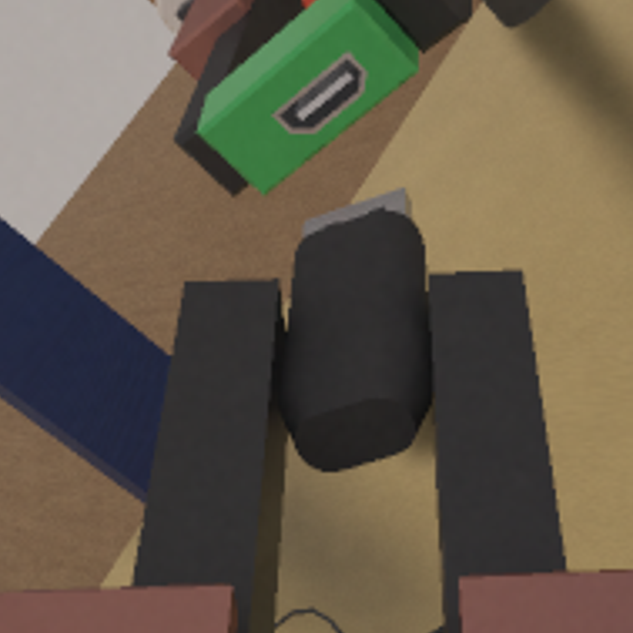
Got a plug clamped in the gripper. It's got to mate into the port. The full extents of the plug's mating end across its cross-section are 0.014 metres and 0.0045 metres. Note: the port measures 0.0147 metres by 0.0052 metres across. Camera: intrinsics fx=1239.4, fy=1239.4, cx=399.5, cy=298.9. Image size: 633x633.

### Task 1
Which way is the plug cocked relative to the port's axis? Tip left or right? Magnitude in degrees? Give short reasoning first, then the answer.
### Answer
Tip at [360, 217]
30 mm back along its center line: [357, 349]
If it were straight, that would be at [357, 349]
The difference has a component of 0.0 px left
At about 9.08 px/mm, that's 0.0 / 9.08 = 0.0 mm
Its back end leans asin(0.0 / 30) = 0° that way
Answer: 0°
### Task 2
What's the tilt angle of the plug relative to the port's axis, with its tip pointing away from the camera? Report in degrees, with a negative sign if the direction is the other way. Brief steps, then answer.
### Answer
If it were straight, the plug would be seen about 29° from end-on
It's seen about 29° from end-on
Its back end leans 29 - 29 = 0°
Answer: 0
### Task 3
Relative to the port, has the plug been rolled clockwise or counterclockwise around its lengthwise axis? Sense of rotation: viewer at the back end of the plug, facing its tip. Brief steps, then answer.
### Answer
Across its tip, its midline runs from [310, 233] to [410, 200]
Matched to the port, that would run from [321, 247] to [401, 185]
So it's rolled about 20° clockwise
Answer: Clockwise
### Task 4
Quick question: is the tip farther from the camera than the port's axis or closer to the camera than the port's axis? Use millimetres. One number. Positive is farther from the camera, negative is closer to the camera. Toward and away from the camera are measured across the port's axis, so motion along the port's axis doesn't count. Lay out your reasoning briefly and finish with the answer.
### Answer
Tip at [360, 217], port at [324, 98]
Gap along the axis ≈ 41.9 mm
Pushed straight in, it lands at [363, 89]
Its miss has a component of 11.7 px closer to the camera
Scale that way ≈ 5.84 px/mm
Offset = 11.7 / 5.84 = 2.0 mm
Answer: -2.0
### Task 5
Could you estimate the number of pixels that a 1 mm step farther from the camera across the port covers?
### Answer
5.8
